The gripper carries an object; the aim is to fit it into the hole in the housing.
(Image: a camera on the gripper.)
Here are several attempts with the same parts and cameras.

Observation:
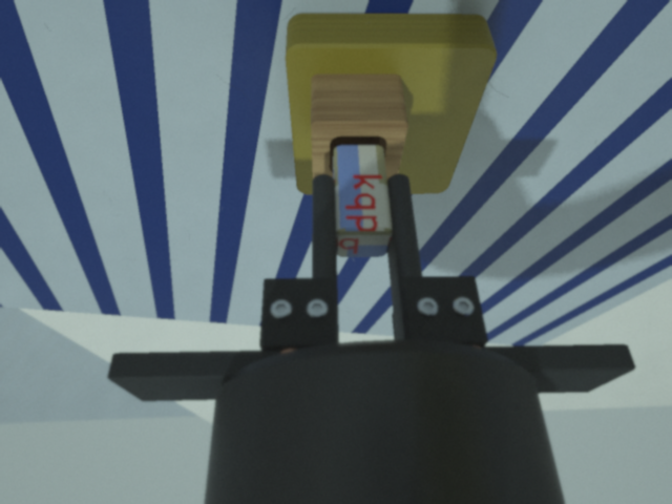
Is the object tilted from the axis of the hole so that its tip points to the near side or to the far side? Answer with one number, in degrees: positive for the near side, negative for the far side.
0
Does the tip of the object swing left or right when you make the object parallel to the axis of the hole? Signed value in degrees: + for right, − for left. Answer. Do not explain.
0
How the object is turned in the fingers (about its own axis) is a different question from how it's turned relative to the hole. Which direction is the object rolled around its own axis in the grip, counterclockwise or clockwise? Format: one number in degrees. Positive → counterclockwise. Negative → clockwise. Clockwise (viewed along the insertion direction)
0

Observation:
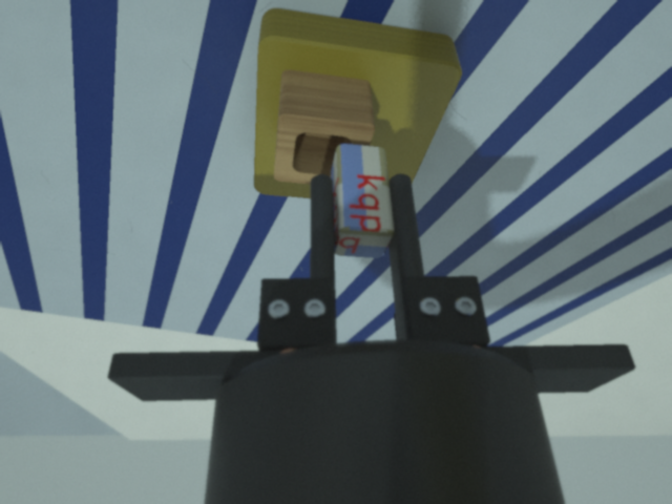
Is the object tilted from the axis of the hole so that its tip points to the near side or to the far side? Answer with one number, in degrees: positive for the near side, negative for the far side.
3
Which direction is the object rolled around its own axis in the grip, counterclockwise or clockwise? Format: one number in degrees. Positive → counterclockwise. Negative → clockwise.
-8

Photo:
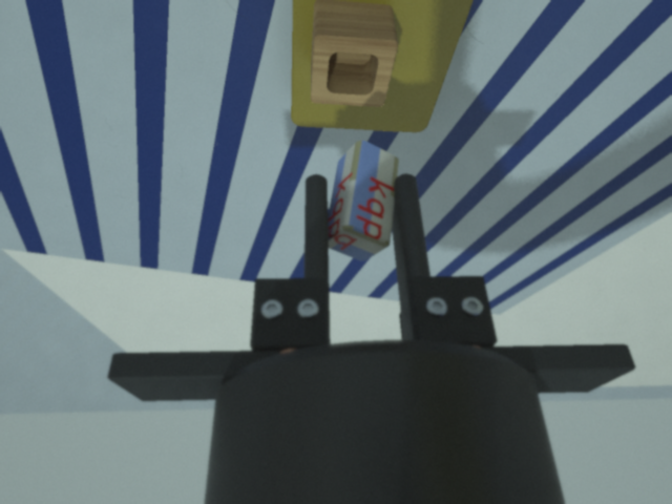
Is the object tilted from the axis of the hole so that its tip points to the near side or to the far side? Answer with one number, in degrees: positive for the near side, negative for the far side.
2
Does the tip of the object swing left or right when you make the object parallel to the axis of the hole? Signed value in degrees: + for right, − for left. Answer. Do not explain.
-10
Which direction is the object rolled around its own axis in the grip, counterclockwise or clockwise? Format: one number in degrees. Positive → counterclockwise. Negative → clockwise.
-28

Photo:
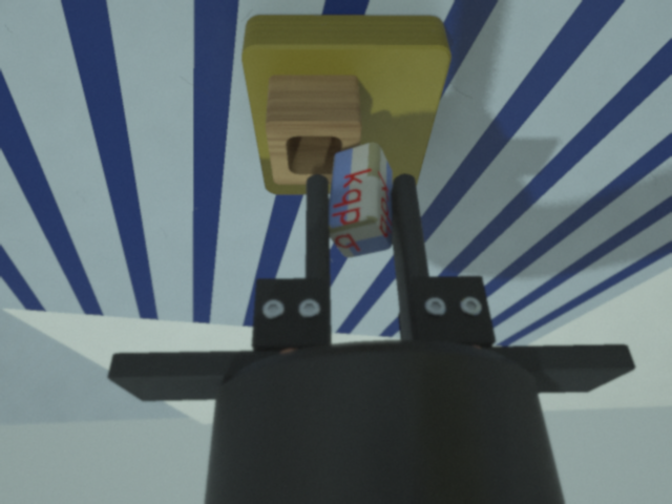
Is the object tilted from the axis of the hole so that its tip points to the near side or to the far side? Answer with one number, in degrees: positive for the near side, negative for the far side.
-7
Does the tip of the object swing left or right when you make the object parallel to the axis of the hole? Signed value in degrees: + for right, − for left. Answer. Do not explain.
-6
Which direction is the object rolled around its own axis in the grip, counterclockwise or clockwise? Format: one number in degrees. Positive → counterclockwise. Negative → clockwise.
26

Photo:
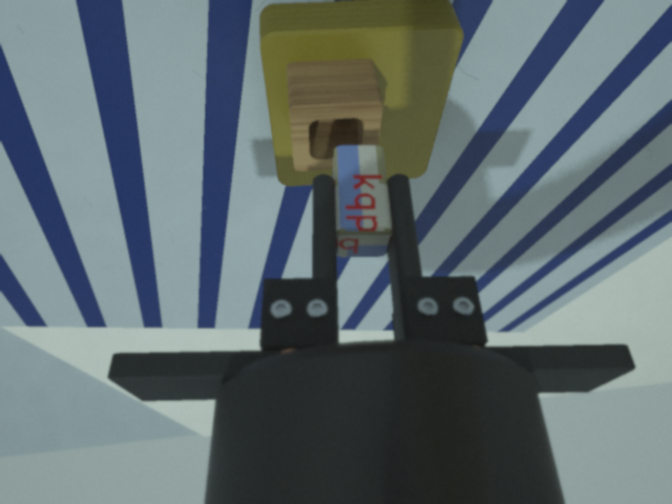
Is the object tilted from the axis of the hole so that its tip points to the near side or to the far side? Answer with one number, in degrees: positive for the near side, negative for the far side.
1
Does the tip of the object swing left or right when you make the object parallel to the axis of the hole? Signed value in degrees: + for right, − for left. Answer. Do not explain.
-4
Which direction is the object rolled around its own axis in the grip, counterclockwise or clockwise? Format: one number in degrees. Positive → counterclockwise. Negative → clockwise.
0

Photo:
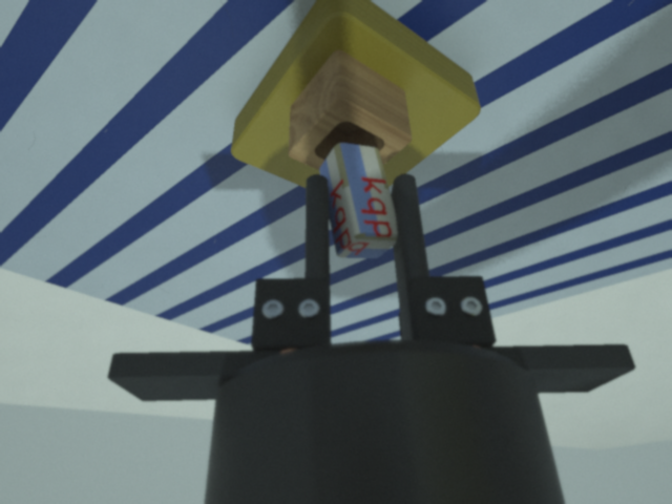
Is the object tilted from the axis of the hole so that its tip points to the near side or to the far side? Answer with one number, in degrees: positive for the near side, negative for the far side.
8
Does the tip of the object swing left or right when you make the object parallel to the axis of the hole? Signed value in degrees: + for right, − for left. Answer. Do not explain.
8
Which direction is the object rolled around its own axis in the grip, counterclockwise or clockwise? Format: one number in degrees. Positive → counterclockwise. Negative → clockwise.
-24

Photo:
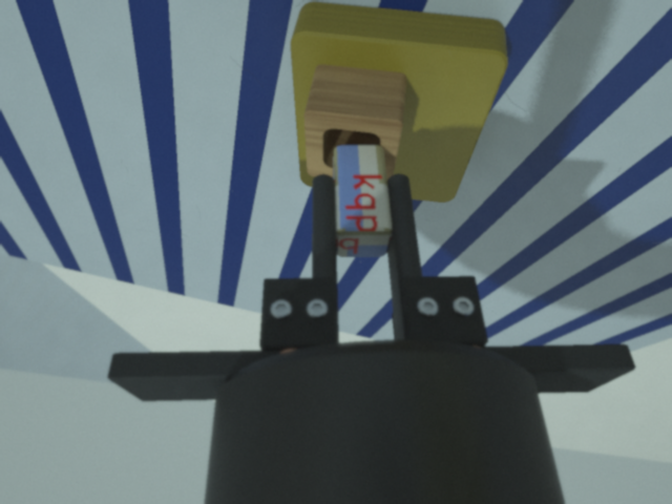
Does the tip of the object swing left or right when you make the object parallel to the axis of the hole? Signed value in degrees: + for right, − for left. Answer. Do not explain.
9
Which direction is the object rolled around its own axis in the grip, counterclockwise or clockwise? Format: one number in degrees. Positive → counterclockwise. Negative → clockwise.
0
